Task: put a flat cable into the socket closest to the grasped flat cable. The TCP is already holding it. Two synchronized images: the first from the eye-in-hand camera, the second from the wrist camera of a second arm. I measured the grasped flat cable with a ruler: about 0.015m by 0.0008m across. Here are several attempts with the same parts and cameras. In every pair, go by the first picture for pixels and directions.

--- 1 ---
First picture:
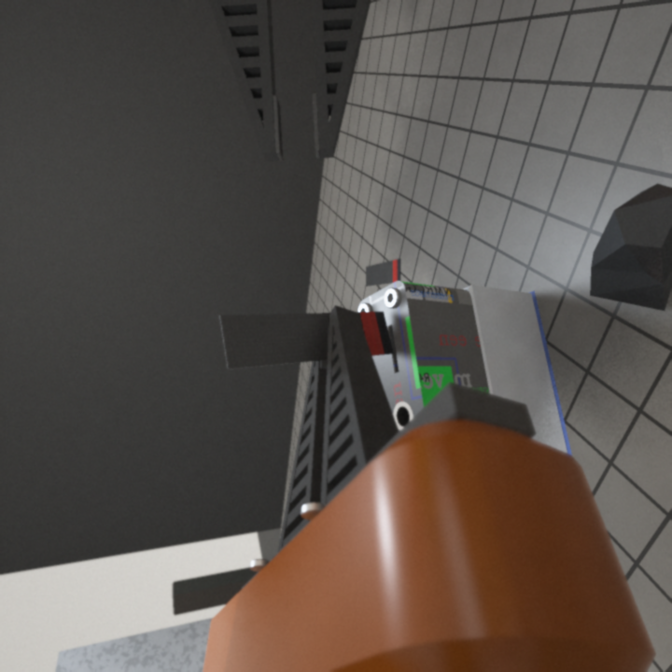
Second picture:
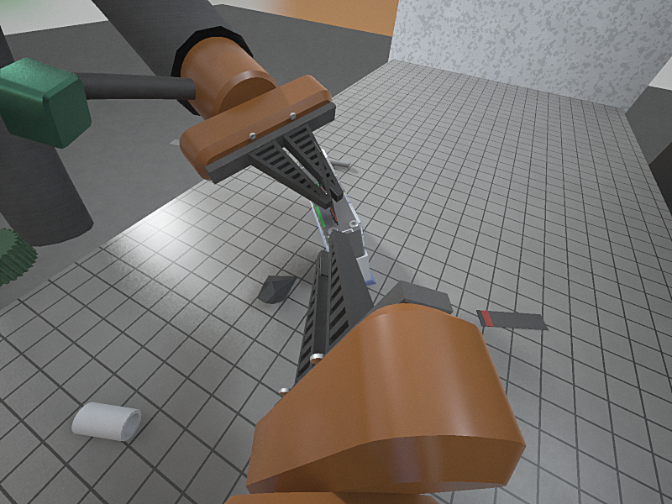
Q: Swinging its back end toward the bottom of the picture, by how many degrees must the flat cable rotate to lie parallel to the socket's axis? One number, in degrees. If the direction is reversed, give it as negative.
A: -4.9
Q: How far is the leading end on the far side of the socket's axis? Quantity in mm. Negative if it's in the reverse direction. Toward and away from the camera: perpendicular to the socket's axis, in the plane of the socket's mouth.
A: 1.5
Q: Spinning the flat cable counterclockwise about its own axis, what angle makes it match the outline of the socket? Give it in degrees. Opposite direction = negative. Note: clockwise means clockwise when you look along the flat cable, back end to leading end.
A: -1.8
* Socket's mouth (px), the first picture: (393, 348)
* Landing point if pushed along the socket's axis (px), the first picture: (390, 332)

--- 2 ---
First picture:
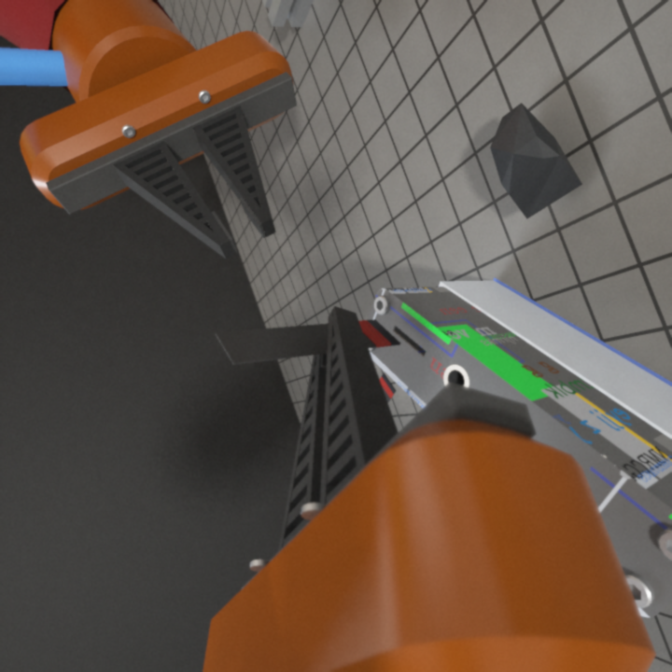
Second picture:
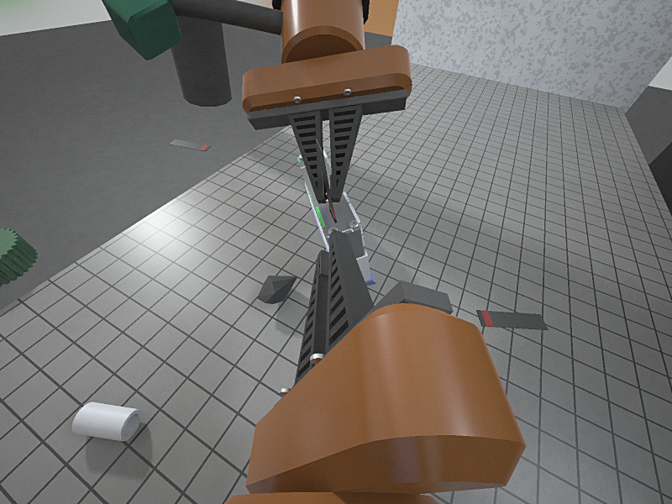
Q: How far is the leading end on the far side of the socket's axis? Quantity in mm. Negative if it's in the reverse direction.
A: 3.9
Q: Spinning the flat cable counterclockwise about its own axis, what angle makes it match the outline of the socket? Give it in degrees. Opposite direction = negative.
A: 0.2
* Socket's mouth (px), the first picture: (408, 340)
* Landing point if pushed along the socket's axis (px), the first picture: (399, 330)

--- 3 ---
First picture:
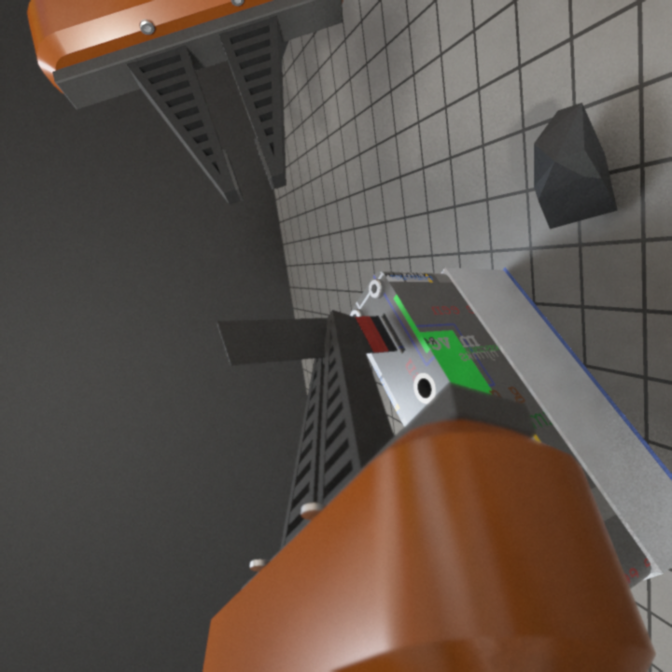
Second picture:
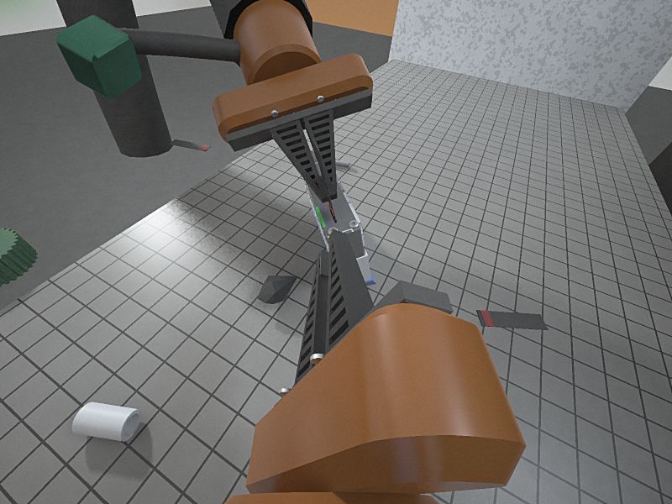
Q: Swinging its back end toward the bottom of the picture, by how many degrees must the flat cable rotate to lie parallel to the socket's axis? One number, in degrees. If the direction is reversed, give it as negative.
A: 0.0
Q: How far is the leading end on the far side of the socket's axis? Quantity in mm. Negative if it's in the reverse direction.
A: 0.0
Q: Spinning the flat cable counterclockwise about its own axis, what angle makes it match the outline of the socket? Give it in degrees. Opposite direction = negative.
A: 0.0
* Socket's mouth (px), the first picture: (392, 332)
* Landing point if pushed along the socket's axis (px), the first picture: (392, 332)

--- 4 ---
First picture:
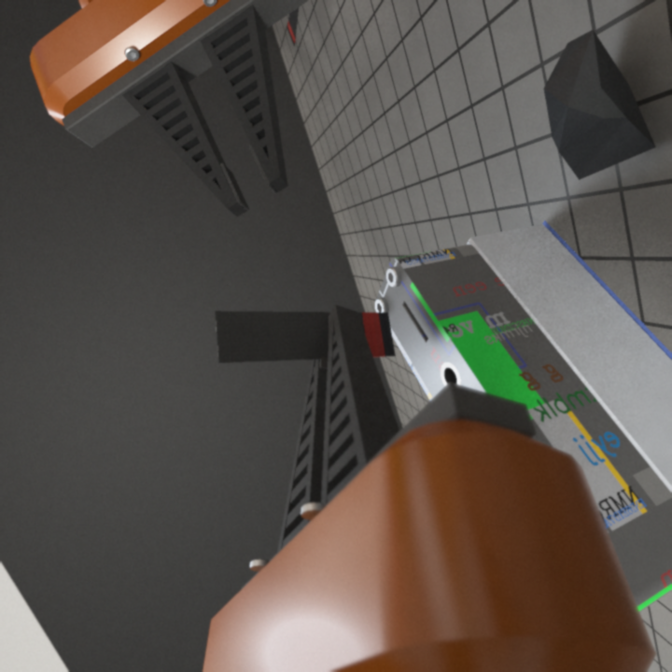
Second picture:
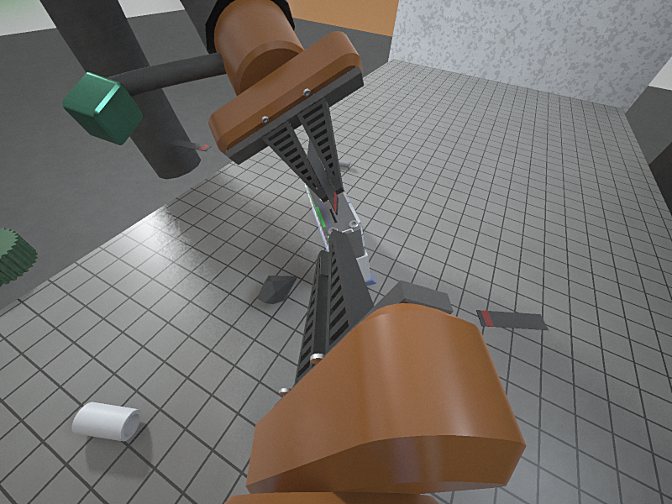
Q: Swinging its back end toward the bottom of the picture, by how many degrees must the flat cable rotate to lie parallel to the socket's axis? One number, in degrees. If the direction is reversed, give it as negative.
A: 11.6
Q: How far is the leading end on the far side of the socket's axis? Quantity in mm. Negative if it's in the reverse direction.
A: 4.2
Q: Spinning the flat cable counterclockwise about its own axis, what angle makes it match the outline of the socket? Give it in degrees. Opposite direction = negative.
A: 21.8
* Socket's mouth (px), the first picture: (414, 321)
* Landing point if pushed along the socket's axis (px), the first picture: (410, 329)

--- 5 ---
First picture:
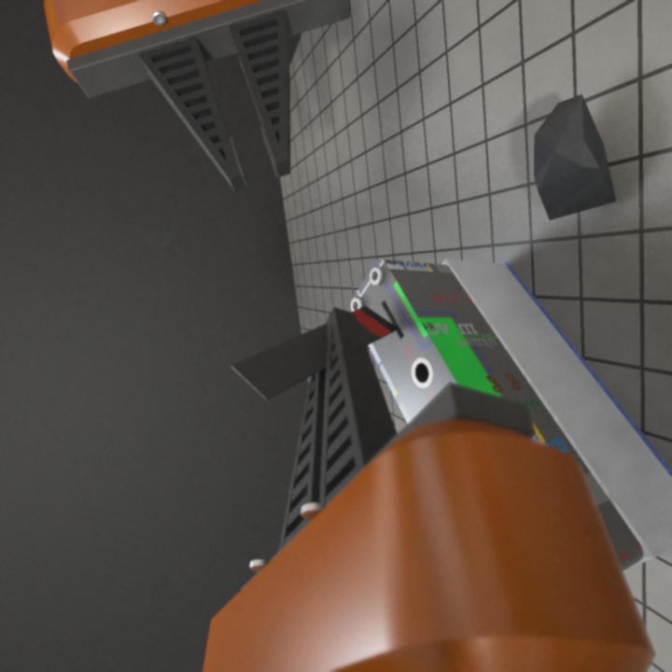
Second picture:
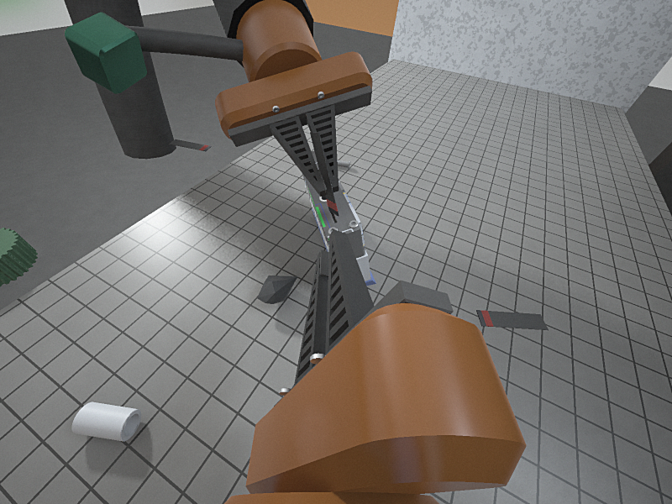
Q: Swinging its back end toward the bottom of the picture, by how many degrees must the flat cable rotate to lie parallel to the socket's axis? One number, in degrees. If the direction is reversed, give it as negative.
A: -17.2
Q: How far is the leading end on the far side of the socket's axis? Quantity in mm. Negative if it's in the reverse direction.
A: 1.7
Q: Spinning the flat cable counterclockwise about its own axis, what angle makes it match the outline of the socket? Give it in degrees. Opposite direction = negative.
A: -14.4
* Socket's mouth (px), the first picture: (392, 319)
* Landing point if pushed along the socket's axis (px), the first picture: (389, 317)

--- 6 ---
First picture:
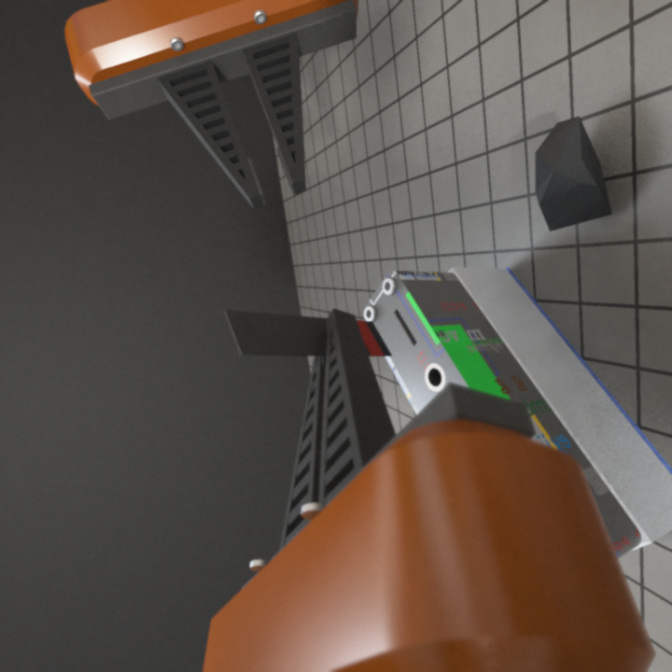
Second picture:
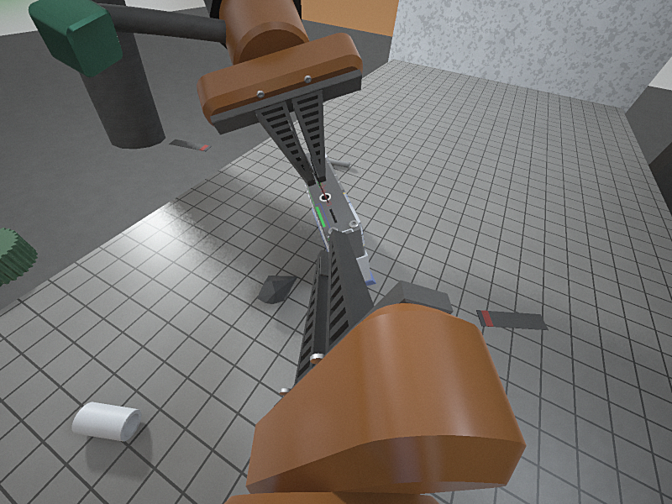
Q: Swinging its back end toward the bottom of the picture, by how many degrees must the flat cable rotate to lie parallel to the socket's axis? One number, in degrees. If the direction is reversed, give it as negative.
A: 4.5
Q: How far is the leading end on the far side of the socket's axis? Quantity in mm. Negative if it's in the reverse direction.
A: -4.3
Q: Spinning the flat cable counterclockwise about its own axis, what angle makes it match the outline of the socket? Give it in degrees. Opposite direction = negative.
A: 0.0
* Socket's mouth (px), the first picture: (405, 326)
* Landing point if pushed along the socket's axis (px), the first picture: (413, 336)
